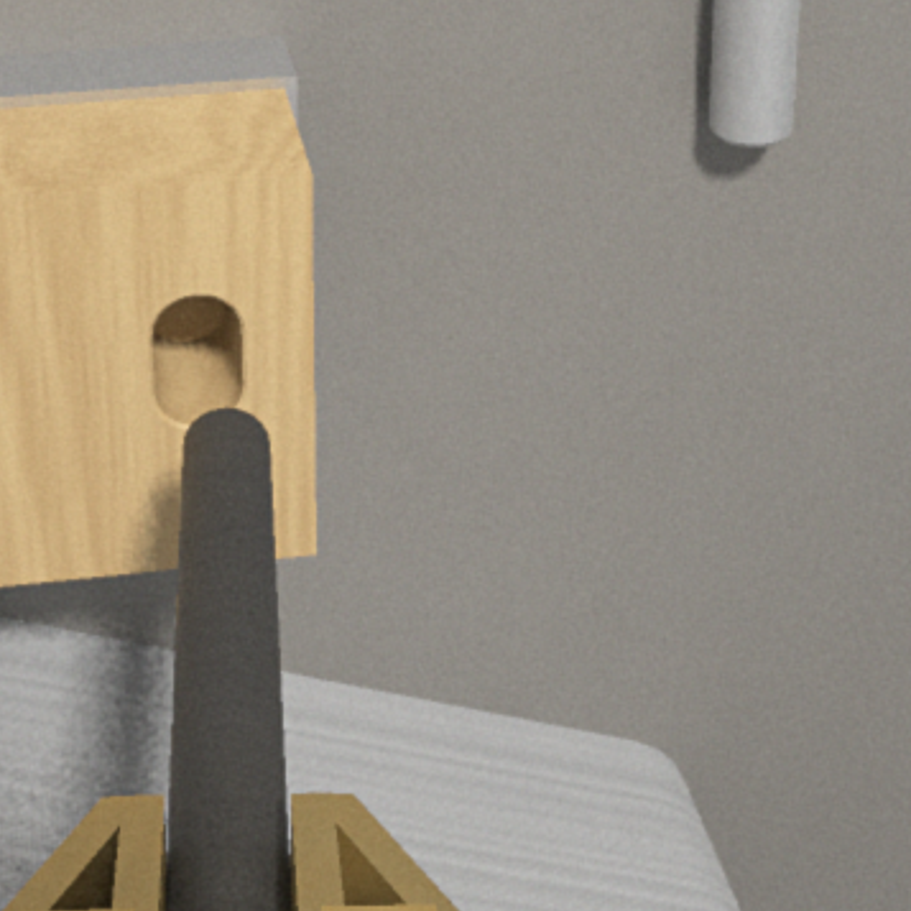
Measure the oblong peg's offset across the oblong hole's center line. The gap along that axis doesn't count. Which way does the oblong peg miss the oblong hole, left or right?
right
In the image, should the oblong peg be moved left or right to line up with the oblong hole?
Left
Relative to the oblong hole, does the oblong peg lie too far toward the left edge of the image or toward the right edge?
It lies too far toward the right edge.
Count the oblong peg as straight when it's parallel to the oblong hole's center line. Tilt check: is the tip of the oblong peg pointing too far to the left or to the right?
right
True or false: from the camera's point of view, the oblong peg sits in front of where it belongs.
True
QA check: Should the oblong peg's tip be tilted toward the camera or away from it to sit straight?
The tip should be tilted 6.7° toward the camera.
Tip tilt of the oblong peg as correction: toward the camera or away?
As correction, the tip should be tilted 6.7° toward the camera.
